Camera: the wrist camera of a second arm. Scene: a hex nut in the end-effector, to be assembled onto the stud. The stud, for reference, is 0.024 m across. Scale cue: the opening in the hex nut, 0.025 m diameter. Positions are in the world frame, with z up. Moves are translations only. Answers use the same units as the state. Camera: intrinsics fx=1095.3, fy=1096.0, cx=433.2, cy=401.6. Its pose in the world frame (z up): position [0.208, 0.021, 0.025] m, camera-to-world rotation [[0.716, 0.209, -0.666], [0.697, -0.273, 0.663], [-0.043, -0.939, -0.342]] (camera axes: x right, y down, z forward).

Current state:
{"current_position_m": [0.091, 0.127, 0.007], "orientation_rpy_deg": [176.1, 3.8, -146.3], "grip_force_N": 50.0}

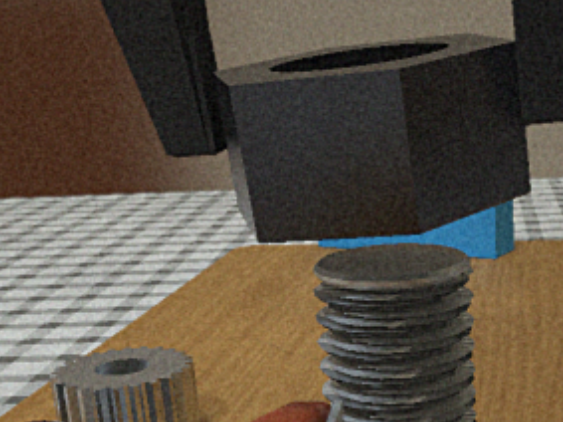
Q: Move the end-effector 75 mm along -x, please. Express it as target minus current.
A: [-0.075, 0.000, 0.000]
